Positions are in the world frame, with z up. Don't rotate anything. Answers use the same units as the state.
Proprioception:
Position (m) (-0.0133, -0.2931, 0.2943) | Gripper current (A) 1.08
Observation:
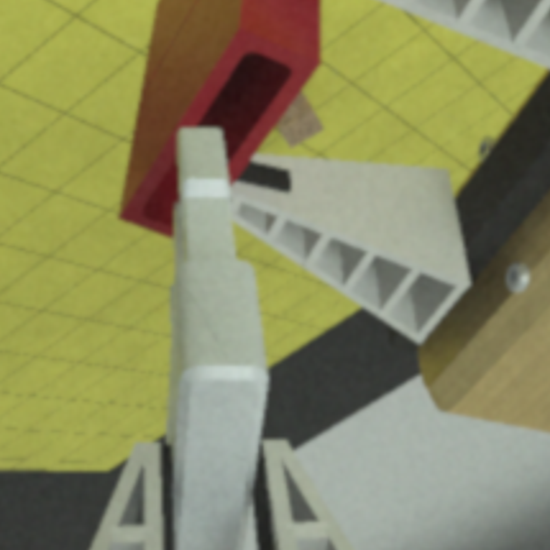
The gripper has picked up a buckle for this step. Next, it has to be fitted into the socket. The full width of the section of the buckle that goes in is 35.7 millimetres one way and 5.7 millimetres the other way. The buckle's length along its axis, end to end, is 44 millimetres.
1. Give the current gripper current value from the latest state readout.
1.08 A

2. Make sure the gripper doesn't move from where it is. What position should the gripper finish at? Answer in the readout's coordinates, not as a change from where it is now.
(-0.0133, -0.2931, 0.2943)
